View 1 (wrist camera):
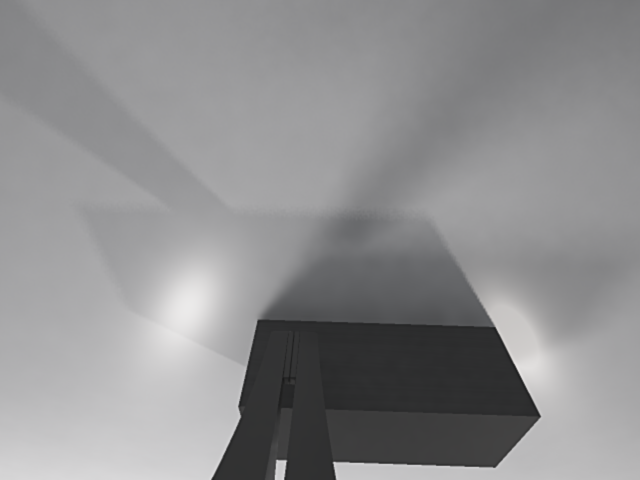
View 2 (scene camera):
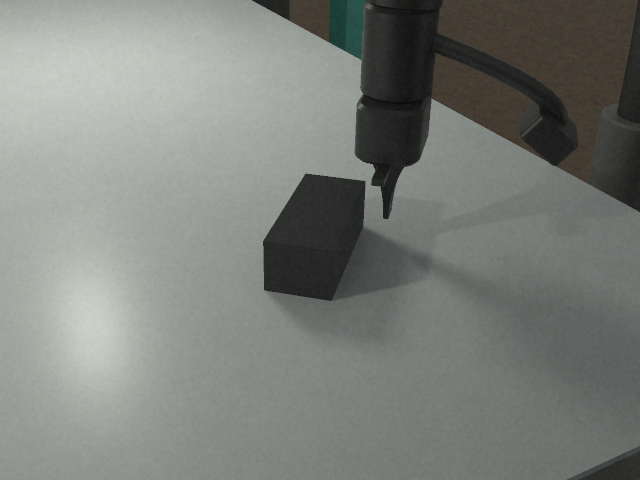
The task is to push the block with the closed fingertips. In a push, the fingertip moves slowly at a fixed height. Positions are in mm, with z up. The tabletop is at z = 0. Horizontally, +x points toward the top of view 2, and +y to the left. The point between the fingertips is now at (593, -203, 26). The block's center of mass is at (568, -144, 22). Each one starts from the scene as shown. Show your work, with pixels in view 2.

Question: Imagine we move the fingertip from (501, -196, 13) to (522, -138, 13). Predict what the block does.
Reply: Center of mass: (317, 232)
Path: (386, 288) to (309, 272)
Looking along the push, its line passes 45 mm left of the center of mass.
Pushing on the left turns it clockwise.
Answer: It slides, and turns clockwise by about 20° (seen from above).

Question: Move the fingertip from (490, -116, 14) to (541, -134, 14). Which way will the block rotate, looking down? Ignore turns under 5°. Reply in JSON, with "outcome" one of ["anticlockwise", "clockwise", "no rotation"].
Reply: Center of mass: (317, 232)
Path: (278, 294) to (304, 258)
Looking along the push, its line passes 1 mm left of the center of mass.
That leaves almost no lever to turn it.
Answer: {"outcome": "no rotation"}

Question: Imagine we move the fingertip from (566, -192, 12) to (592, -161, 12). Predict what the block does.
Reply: Center of mass: (317, 232)
Path: (376, 245) to (337, 229)
Looking along the push, its line passes 29 mm right of the center of mass.
Pushing on the right turns it counterclockwise.
Answer: It slides, and turns counterclockwise by about 20° (seen from above).
